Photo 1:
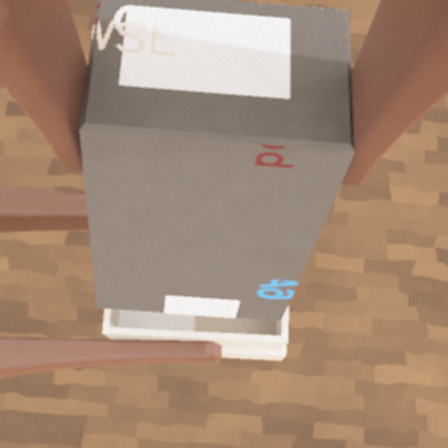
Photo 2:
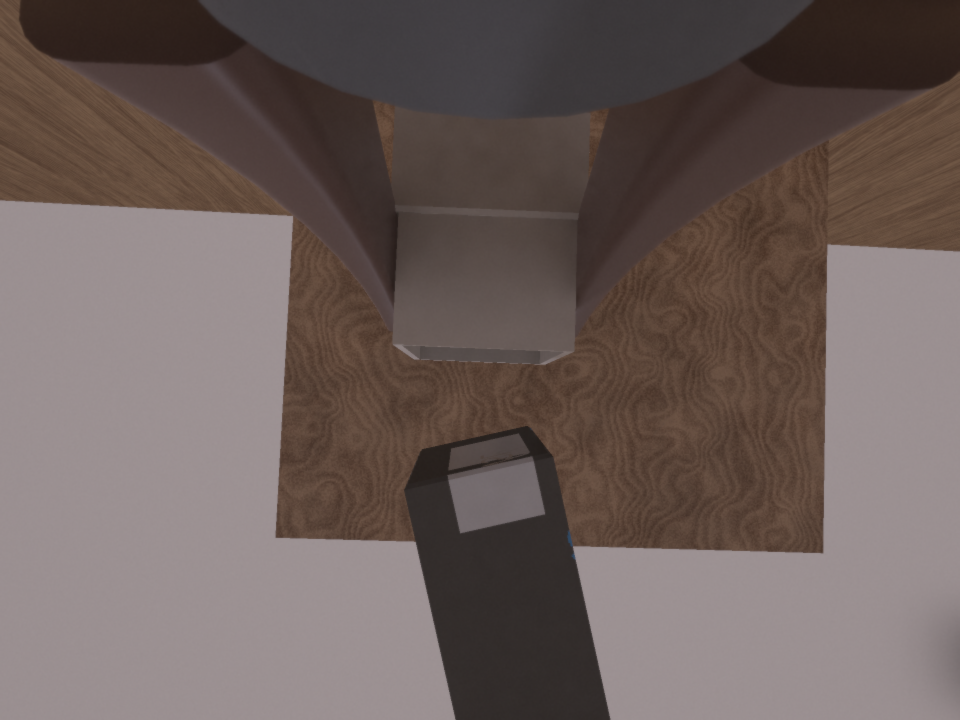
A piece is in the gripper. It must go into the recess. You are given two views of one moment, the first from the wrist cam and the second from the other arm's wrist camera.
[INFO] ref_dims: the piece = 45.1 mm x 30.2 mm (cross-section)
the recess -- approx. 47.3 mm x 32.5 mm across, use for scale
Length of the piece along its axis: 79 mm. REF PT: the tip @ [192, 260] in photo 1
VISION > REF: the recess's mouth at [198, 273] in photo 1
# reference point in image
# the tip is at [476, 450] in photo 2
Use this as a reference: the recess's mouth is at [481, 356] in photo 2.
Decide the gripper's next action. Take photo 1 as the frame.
Tilt the piece's tail end 5.4° to the left and 14.4° toward the bottom of the picture, pivoting on its tip. Move the piece 1 mm to the right. Then guide it straight in.
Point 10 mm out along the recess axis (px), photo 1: [197, 267]
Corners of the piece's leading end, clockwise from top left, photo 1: [112, 204], [277, 217], [277, 318], [101, 306]
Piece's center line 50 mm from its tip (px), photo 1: [208, 155]
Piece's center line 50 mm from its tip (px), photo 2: [521, 658]
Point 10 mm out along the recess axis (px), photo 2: [479, 398]
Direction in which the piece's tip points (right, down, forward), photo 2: [-0.21, -0.98, -0.03]
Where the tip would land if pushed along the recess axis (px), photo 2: [479, 355]
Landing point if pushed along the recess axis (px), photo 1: [195, 274]
